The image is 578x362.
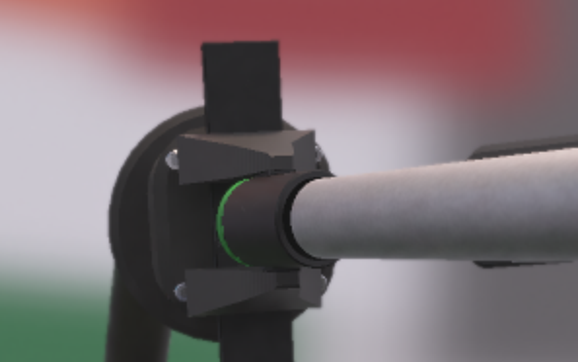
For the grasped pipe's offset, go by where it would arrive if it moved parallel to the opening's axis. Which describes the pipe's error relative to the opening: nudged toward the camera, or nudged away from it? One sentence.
It's nudged toward the camera.
